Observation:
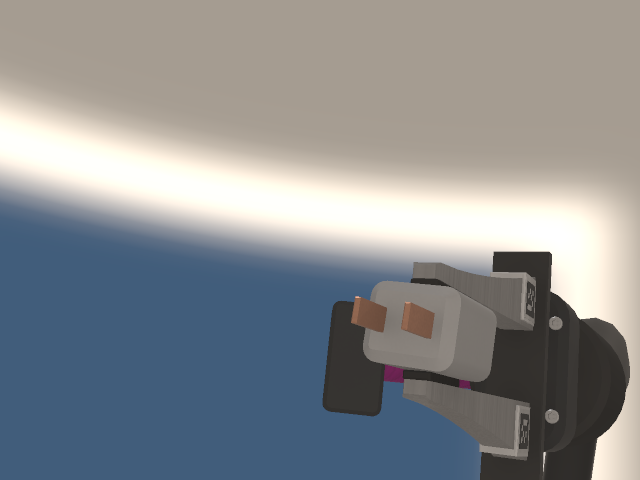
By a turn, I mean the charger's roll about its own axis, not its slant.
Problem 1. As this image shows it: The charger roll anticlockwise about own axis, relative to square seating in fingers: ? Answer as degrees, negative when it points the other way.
-4
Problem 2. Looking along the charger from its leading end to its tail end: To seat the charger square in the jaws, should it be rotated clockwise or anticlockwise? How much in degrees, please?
4 deg anticlockwise
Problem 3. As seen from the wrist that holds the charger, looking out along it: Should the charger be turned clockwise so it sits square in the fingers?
yes
